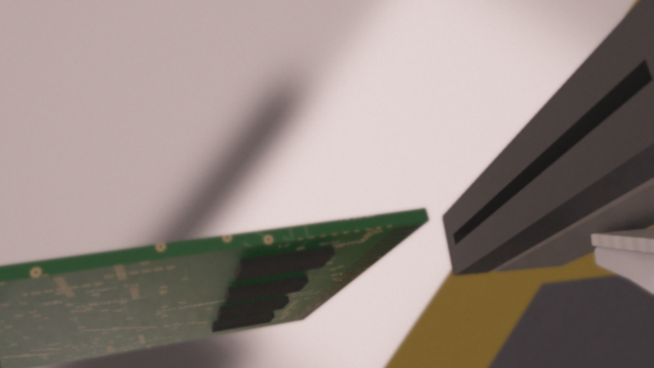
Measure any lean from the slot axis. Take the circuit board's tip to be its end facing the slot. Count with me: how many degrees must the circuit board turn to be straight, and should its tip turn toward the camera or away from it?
11 degrees, toward the camera.
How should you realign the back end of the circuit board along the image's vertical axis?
Tilt it up
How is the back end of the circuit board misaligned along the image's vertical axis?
Tilted down
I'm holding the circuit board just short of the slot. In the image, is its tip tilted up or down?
Up
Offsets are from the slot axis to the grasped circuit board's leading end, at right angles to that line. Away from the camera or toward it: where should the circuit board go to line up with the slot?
Toward it
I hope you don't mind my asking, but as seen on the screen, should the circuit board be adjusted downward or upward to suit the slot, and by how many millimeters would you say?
Upward, 12.5 mm
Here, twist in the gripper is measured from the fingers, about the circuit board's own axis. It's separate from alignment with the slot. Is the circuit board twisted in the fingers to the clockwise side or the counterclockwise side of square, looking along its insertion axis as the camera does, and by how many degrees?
the counterclockwise side, 16 degrees
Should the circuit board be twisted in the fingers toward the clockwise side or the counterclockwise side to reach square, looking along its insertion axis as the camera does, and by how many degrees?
the clockwise side, 16 degrees
